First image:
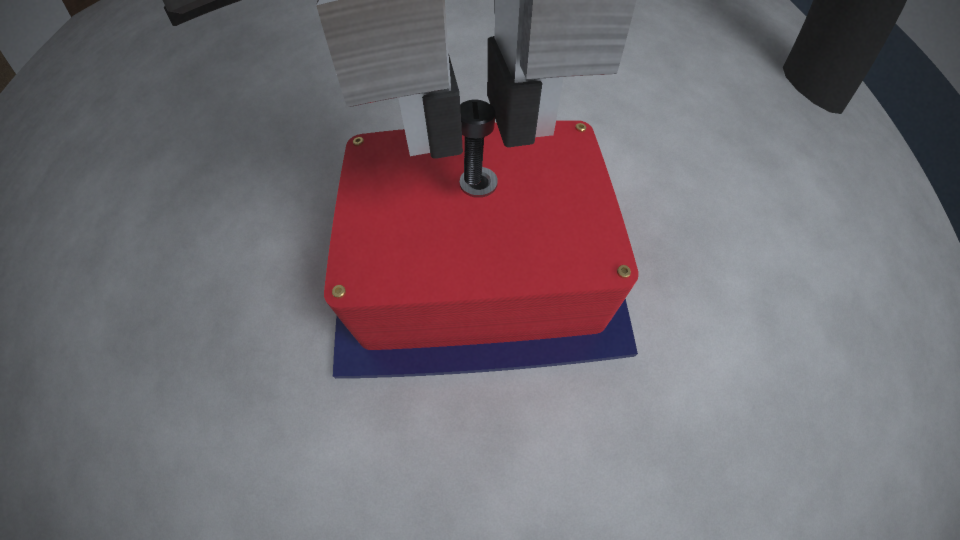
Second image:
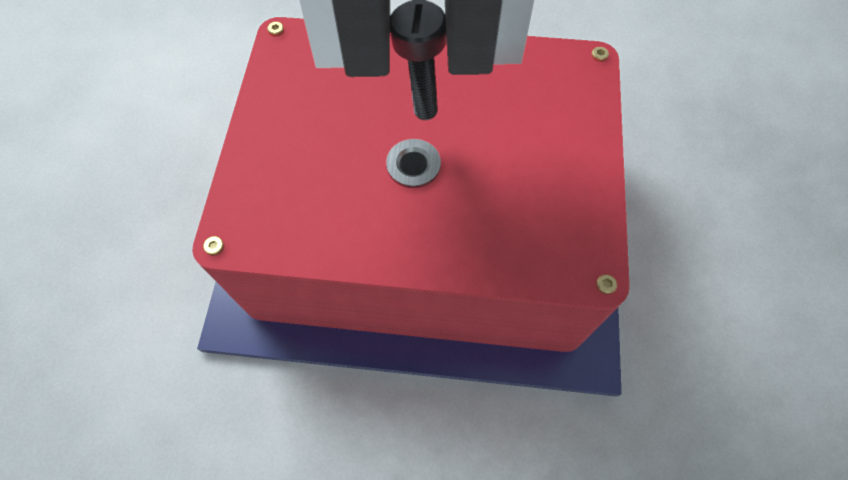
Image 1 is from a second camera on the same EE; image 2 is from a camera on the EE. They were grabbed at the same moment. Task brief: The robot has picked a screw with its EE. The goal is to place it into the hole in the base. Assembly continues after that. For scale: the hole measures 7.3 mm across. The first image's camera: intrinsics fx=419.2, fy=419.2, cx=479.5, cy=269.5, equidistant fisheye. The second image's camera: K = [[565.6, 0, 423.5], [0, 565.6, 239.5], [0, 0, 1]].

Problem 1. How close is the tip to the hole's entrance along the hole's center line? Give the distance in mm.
10 mm
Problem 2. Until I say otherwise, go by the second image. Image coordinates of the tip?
[426, 111]
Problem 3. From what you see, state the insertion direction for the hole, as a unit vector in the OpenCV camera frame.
[0.01, 0.41, 0.91]
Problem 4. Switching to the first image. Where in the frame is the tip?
[472, 179]
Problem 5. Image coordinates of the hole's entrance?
[478, 180]
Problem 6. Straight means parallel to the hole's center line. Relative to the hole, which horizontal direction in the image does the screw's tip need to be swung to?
Right
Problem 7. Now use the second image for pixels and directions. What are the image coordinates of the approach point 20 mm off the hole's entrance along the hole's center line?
[411, 113]
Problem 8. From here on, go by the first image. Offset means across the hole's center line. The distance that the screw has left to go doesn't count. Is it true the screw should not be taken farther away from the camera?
No
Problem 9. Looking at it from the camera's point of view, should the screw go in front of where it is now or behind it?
behind
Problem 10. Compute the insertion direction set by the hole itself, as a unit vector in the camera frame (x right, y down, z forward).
[0.01, 0.49, 0.87]
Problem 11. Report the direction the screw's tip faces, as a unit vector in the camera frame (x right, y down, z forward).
[-0.04, 0.49, 0.87]
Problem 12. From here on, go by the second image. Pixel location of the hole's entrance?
[413, 161]
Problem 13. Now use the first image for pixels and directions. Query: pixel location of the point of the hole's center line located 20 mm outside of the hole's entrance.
[477, 141]
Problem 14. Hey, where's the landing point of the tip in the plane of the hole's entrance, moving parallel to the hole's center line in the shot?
[473, 198]
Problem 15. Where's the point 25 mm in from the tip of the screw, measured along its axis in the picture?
[475, 122]
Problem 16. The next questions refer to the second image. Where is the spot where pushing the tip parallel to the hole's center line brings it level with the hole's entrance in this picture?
[426, 135]
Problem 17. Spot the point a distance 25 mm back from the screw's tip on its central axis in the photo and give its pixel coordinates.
[418, 35]
